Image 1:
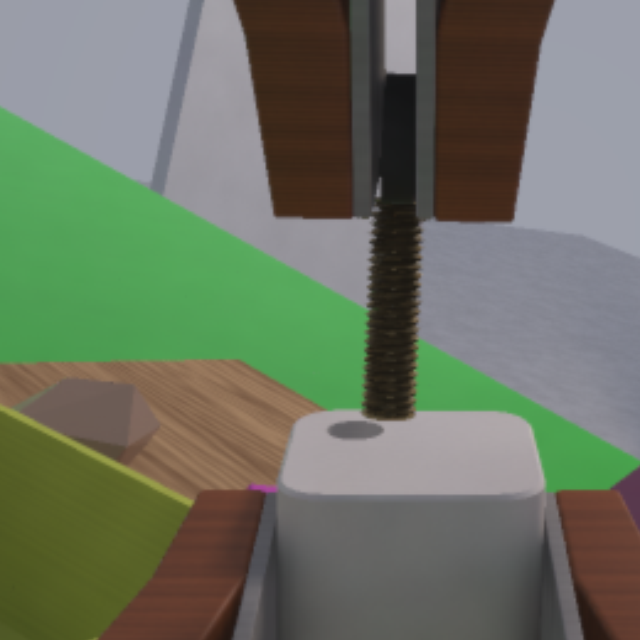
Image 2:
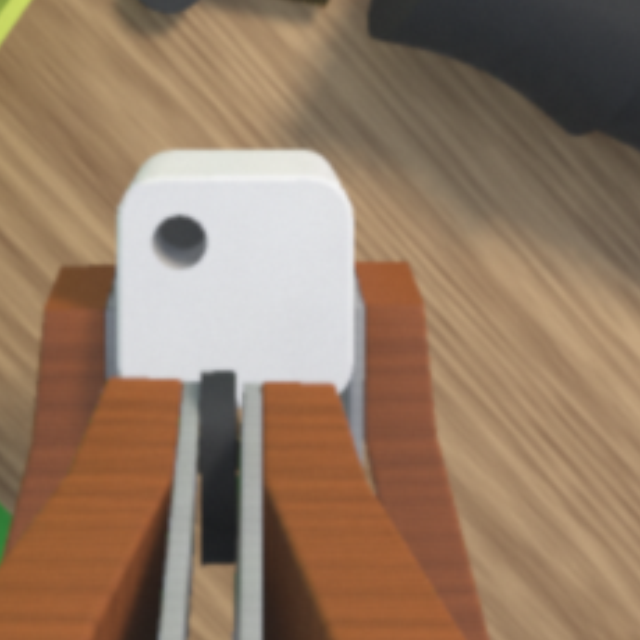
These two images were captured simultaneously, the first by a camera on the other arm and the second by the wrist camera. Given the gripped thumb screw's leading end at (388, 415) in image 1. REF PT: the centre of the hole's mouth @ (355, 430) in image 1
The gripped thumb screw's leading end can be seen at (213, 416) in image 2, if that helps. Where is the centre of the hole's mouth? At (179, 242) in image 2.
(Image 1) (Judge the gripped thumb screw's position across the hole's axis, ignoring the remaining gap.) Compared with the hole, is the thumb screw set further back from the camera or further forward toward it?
Further forward
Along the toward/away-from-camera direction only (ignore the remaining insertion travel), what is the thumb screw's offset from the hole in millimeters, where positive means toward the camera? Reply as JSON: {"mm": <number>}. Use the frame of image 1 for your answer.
{"mm": 19.9}
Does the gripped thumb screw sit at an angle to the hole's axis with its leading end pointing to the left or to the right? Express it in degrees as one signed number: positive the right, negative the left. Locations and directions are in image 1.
-2
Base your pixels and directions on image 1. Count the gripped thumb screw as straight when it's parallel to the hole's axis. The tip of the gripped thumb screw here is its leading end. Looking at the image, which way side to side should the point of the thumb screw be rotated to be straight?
Right
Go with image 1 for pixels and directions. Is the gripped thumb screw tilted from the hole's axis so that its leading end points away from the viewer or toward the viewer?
Toward
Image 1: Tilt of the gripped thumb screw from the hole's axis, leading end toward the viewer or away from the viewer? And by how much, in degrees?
Toward, 6°
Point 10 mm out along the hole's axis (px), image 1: (355, 350)
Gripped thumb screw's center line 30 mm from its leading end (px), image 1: (401, 133)
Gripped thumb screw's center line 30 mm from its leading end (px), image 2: (218, 467)
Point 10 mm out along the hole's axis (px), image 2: (176, 255)
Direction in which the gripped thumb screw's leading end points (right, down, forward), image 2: [-0.11, 0.07, 0.99]
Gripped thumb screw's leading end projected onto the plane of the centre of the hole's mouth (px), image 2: (215, 397)
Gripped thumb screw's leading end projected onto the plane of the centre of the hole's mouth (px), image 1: (387, 490)
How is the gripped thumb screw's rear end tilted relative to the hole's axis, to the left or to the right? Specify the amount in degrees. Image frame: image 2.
Right, 2°
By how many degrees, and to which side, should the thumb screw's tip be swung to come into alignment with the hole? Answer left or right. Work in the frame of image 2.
2 degrees, right
